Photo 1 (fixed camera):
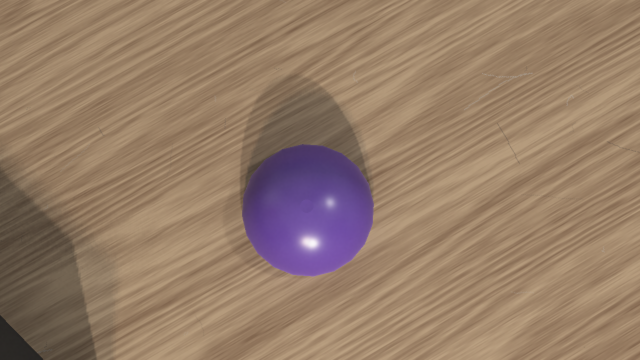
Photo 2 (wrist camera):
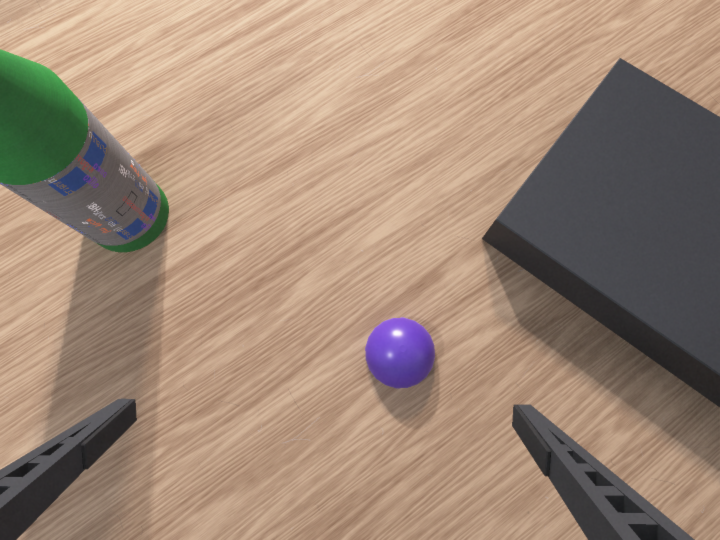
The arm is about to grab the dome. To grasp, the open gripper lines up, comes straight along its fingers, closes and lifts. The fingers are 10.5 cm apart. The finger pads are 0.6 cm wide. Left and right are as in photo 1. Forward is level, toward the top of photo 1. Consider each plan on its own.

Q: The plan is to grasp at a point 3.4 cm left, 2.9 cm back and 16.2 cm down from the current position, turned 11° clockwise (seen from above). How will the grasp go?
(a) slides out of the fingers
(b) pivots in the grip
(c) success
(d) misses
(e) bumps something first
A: a

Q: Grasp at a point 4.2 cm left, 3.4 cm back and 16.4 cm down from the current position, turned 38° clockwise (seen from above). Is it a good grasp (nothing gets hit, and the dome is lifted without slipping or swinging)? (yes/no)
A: no

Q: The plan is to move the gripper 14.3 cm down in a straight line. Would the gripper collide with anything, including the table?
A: No

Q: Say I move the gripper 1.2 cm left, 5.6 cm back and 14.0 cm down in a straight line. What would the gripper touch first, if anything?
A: Nothing

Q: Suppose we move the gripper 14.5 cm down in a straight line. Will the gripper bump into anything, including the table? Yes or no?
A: No
